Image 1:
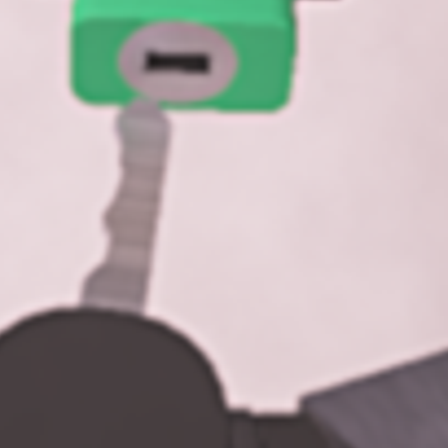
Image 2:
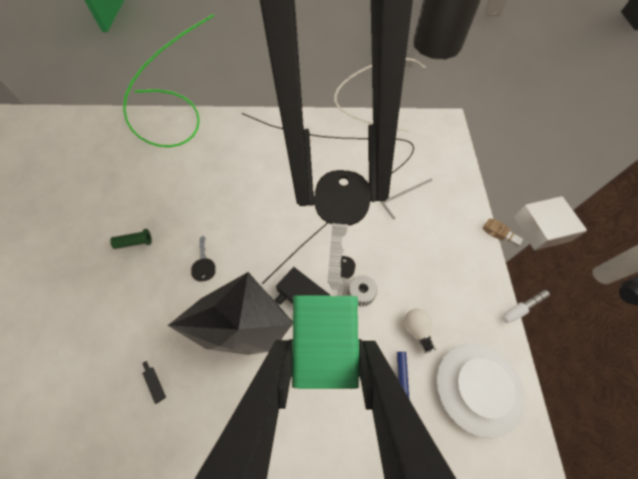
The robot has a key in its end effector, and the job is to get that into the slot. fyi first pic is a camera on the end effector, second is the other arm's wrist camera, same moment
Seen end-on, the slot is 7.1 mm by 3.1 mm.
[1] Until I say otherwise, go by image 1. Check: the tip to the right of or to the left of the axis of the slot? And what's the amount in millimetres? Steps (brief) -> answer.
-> Tip at [146, 106], slot at [177, 62]
Gap along the axis ≈ 2.5 mm
Pushed straight in, it lands at [146, 88]
Its miss has a component of 29.9 px to the left
Scale that way ≈ 9.47 px/mm
Offset = 29.9 / 9.47 = 3.2 mm
Answer: 3.2 mm left

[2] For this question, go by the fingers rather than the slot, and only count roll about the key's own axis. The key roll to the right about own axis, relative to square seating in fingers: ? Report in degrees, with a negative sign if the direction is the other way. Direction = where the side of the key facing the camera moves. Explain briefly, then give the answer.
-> Across its tip, its midline runs from [137, 105] to [155, 107]
Square in the fingers, that would run from [137, 105] to [155, 107]
So it's rolled about 0°
Answer: 0

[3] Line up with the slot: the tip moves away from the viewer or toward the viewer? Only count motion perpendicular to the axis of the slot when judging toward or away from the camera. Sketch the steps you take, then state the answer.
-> Image 1: tip at [146, 106], slot at [177, 62]
Image 2: tip at [334, 289], slot at [326, 296]
Let g be the gap along the axis, d the offset away from image 1's camera, and s the offset to the right in image 1
s ≈ -3.2 mm
In image 1 it looks 4.7 mm out along the axis: 0.72 g + 0.69 d + 0.01 s = 4.7
In image 2 it looks 2.4 mm out along the axis: 1.0 g - 0.01 d = 2.4
Solving: g = 2.4 mm, d = 4.3 mm
Answer: Toward
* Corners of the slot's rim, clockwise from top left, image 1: [144, 50], [212, 53], [210, 74], [143, 71]
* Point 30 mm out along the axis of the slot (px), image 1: [172, 306]
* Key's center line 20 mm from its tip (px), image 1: [120, 261]
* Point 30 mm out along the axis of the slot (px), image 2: [326, 219]
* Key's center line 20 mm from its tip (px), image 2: [338, 240]
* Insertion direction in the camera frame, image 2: [0.00, 0.98, -0.18]
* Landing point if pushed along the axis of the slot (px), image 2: [334, 296]

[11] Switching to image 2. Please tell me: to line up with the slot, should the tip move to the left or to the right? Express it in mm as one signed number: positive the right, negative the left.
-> -3.1

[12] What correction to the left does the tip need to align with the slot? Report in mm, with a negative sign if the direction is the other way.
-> 3.1
